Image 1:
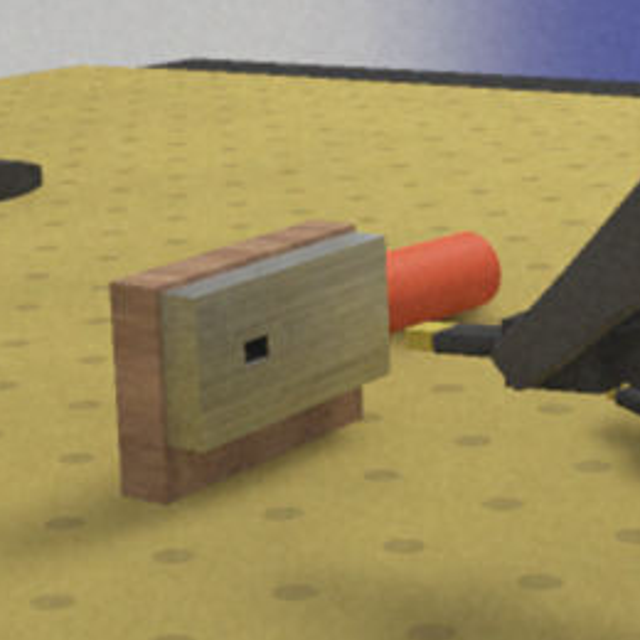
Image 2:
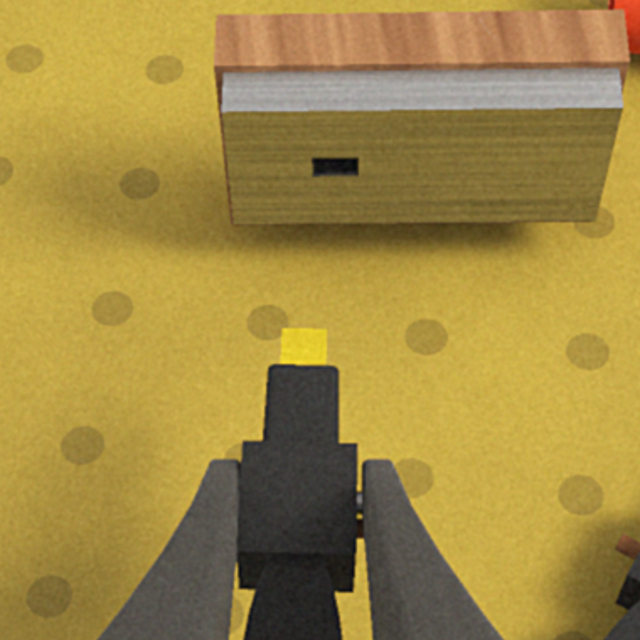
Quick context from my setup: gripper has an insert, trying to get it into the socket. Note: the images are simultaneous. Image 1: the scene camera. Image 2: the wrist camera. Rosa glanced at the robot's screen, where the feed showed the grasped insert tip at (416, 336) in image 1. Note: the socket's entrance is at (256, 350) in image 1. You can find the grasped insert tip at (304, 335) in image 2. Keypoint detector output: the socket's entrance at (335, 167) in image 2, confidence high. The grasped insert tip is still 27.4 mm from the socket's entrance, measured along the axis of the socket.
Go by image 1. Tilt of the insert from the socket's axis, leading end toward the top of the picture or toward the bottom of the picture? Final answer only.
Down

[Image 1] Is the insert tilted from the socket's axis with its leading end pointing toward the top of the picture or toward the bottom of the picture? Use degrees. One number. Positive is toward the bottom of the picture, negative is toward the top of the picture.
+3

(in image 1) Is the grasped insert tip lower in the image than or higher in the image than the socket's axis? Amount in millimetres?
4.6 mm higher

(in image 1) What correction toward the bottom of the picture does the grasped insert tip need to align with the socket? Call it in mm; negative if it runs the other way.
+4.6

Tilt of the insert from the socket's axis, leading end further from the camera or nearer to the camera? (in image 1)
Further

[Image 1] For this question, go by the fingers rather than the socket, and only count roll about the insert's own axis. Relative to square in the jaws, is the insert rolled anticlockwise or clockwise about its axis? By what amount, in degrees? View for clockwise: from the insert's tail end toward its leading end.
0°

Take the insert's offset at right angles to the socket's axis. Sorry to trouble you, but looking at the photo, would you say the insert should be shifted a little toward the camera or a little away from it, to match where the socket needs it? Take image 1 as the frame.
away

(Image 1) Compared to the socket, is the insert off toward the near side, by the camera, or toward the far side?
Toward the near side, 4.8 mm.

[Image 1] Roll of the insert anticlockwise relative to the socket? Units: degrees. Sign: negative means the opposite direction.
-2

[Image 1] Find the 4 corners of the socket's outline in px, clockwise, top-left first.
(245, 344), (267, 335), (268, 356), (246, 364)

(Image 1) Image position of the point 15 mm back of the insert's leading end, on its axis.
(521, 343)

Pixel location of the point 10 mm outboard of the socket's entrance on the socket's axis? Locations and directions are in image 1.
(317, 359)

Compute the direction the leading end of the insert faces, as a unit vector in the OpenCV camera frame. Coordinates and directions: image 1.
[-0.74, 0.00, 0.67]

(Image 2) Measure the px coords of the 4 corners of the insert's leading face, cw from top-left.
(282, 327), (327, 328), (326, 343), (282, 342)

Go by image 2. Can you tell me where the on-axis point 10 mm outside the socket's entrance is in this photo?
(335, 235)

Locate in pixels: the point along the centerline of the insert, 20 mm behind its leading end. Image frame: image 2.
(298, 497)

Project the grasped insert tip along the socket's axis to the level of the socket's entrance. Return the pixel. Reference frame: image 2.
(307, 134)

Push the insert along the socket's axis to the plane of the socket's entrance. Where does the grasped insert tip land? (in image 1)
(240, 313)
